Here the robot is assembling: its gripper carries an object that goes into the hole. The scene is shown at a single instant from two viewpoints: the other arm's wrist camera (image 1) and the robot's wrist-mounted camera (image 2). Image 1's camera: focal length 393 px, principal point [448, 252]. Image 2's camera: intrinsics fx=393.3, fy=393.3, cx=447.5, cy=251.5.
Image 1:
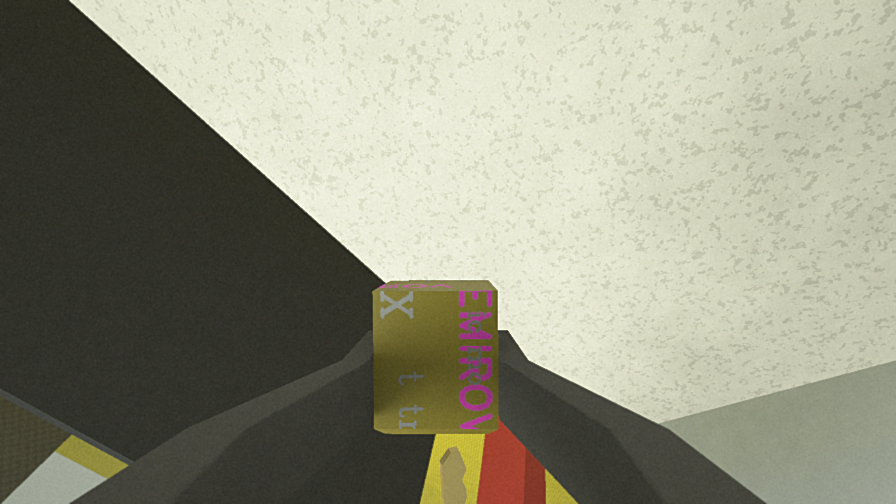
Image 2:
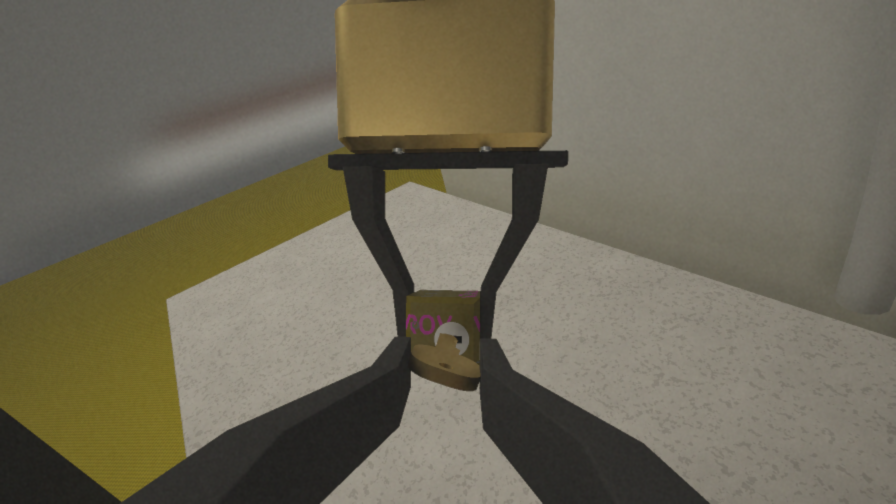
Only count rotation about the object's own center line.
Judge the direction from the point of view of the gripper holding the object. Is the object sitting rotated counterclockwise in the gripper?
no

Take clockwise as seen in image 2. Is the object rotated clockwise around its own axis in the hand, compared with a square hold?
yes

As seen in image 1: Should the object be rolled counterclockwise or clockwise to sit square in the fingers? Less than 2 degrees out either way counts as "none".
clockwise

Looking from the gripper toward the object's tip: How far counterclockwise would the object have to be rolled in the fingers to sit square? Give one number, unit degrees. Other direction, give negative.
16.9
